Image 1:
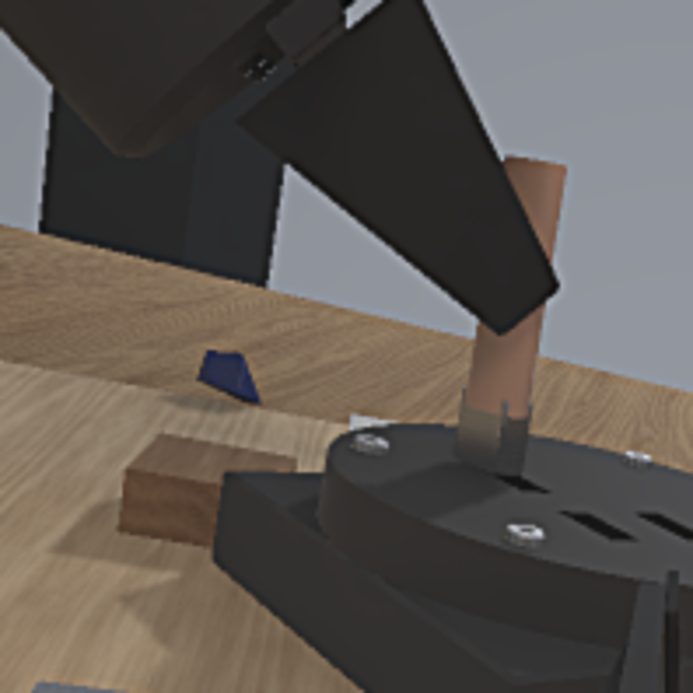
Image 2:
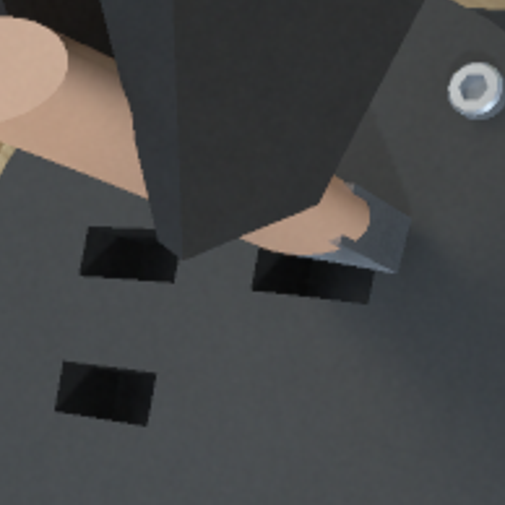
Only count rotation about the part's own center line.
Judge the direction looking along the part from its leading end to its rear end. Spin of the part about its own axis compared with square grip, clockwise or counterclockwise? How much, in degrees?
clockwise, 25 degrees
